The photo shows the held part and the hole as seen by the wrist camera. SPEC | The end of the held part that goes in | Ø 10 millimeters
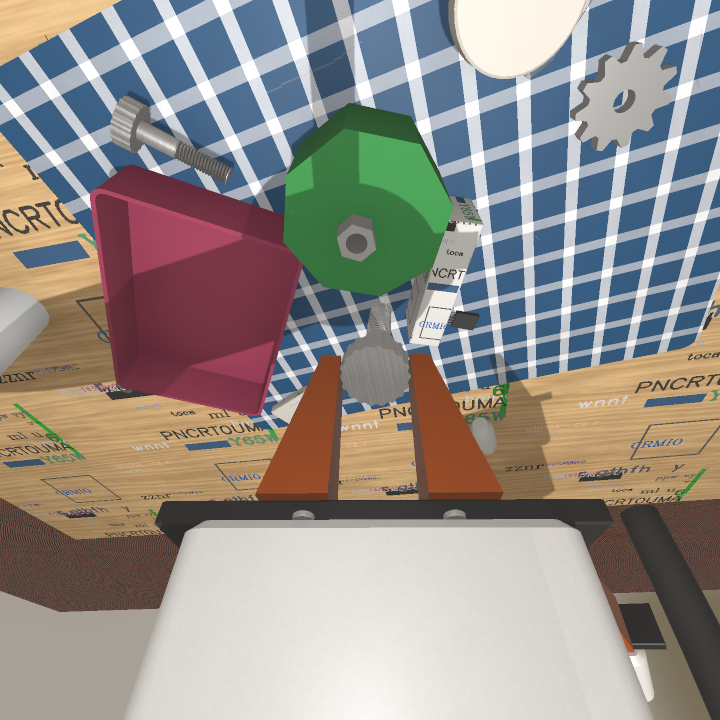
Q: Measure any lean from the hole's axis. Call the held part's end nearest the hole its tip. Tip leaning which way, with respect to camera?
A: Away from the camera.

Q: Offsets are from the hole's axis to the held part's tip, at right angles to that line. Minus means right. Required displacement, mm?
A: 11.3 mm

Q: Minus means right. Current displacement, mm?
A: -11.3 mm

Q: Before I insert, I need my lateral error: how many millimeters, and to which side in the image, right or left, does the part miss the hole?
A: 11.3 mm, right

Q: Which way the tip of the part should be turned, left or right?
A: It should be turned to the left.

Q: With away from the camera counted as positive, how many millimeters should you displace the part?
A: -18.6 mm
